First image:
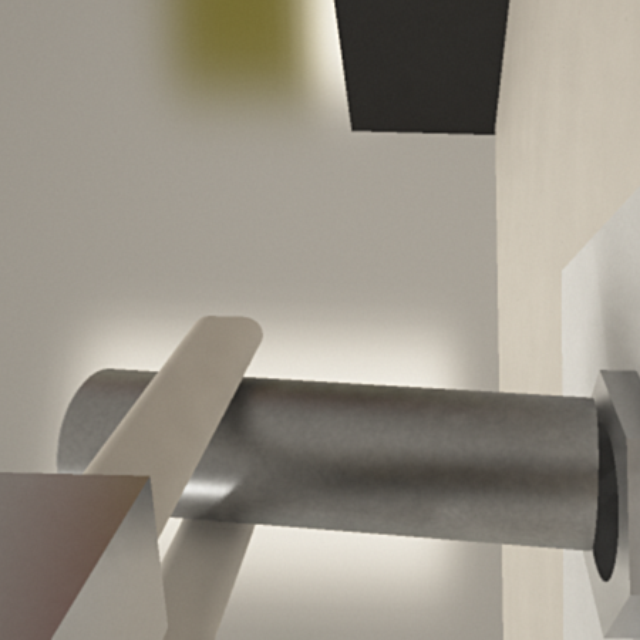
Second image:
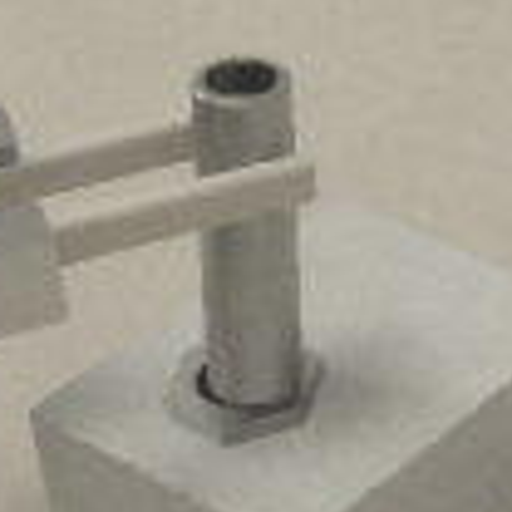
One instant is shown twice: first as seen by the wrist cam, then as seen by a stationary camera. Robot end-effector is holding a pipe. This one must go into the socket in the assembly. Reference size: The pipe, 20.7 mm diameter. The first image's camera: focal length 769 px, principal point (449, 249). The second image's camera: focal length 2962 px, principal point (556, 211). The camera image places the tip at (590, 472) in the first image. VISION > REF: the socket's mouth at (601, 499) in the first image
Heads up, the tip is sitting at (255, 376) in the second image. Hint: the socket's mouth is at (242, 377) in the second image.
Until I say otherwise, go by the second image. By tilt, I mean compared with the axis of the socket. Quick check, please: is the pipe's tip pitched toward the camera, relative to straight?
Yes
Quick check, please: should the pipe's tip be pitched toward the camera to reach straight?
No
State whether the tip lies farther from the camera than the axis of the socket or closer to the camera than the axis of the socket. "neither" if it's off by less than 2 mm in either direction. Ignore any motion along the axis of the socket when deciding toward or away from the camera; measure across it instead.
closer
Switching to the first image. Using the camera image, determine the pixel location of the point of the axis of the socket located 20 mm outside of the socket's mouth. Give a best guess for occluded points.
(457, 496)
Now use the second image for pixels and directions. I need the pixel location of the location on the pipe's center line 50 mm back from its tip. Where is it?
(246, 177)
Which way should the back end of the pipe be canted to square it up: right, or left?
It should be canted left.
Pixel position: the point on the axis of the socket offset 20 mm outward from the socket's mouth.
(229, 303)
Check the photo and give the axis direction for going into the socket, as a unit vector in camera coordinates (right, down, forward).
[0.08, 0.82, 0.56]
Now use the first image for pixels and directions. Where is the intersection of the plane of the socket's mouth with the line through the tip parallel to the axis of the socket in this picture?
(600, 472)
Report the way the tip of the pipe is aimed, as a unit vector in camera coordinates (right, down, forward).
[0.99, 0.04, -0.10]
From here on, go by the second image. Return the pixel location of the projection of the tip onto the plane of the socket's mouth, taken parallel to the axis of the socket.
(256, 381)
